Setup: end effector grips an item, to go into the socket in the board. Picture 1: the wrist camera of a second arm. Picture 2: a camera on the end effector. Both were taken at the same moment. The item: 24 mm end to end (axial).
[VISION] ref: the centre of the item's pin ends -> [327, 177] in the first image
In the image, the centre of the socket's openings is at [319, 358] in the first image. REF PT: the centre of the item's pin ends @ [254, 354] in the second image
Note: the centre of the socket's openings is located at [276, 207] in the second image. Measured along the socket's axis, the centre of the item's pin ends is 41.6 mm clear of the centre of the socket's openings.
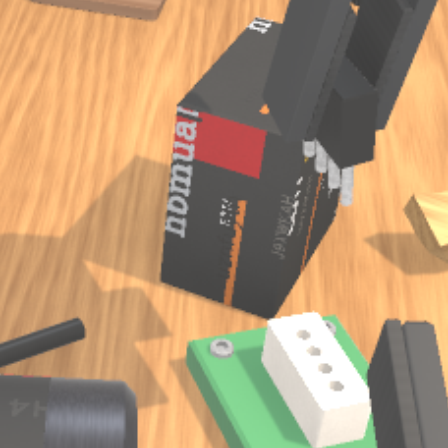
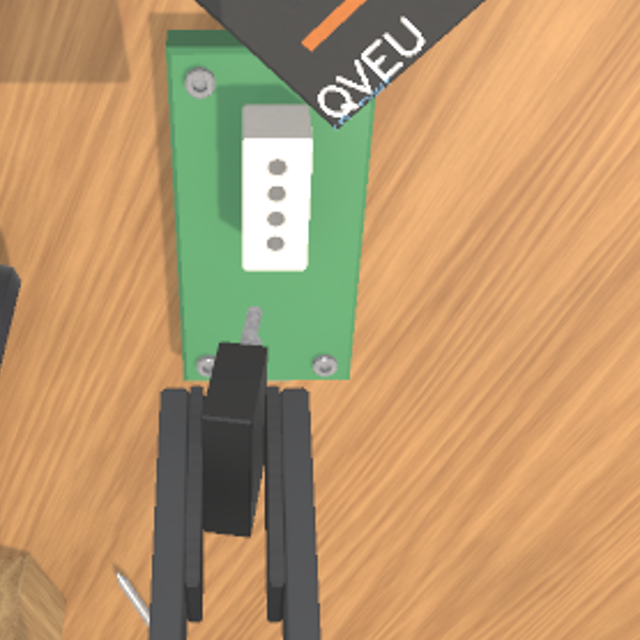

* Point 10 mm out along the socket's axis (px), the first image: [328, 320]
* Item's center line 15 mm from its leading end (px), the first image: [329, 106]
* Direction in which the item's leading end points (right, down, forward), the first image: [0.10, 0.71, 0.69]
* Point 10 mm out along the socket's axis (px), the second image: [278, 242]
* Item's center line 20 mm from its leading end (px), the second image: [231, 460]
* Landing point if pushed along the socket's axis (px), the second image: [250, 189]
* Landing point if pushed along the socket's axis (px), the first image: [292, 350]
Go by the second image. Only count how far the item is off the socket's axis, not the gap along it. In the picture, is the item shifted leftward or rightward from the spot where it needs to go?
It's shifted leftward.
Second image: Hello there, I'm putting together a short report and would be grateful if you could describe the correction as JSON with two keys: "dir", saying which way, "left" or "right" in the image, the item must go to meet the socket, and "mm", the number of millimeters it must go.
{"dir": "right", "mm": 4.1}
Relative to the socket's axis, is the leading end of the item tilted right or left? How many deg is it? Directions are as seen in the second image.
Right, 9.0°
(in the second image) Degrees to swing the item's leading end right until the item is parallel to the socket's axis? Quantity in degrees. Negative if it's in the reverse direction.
-9.0
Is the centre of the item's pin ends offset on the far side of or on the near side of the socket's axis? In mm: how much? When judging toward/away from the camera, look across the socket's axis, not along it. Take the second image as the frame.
Near side, 3.9 mm
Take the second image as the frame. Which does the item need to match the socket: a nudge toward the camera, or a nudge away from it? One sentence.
It needs a nudge away from the camera.
